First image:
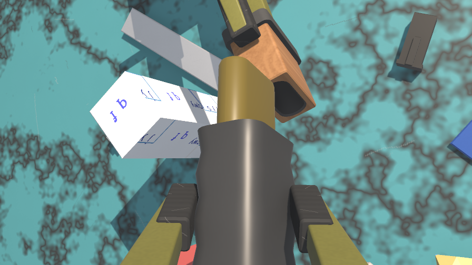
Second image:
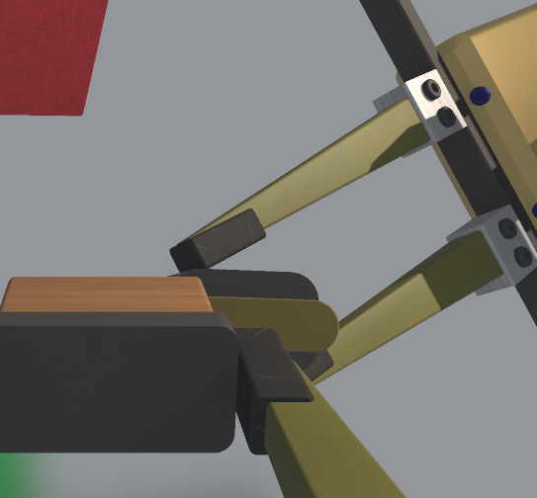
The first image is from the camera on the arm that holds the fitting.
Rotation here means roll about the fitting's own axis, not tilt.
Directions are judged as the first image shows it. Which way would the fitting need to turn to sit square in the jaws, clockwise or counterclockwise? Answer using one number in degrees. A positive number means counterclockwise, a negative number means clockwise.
-29
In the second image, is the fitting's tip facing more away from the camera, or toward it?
Toward
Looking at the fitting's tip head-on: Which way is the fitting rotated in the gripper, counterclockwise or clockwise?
Clockwise
